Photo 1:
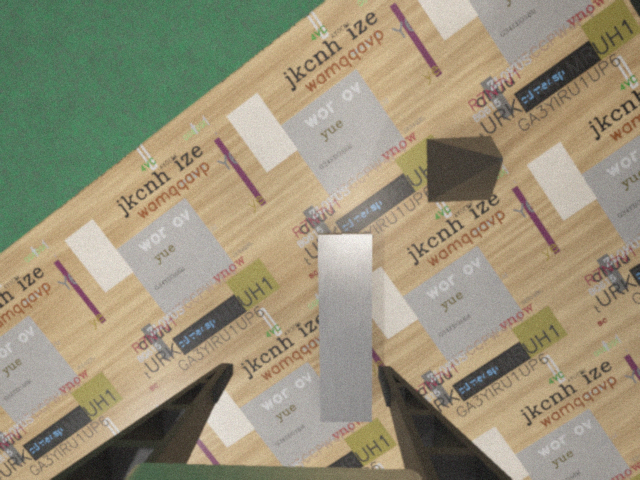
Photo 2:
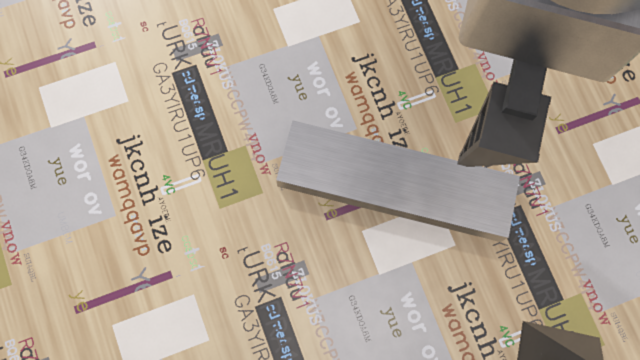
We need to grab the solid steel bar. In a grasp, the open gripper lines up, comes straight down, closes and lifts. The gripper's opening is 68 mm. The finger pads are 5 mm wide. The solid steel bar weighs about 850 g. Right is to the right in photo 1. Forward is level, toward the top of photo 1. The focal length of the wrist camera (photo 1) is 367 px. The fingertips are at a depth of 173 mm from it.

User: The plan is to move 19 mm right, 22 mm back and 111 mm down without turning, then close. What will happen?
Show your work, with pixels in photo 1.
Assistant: Open fingertips: (295, 330) and (382, 332)
Their height above the table: 15 mm
Way in: clear.
The fingers overlap it by 3 mm from their tips.
Width at the pads: 40 mm
Once gripped, the pads press on it head-on.
Weight: about 850 g
Center of mass: (345, 326), 2 mm horizontally from the middle of where it's gripped
The pads can hold that.
Answer: It's held firmly, and lifts cleanly.

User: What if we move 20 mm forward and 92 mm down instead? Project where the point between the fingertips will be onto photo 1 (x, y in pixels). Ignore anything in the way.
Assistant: (313, 284)

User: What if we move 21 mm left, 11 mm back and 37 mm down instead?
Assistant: (273, 358)

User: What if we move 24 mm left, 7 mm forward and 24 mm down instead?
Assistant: (263, 335)

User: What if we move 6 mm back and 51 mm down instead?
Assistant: (310, 341)
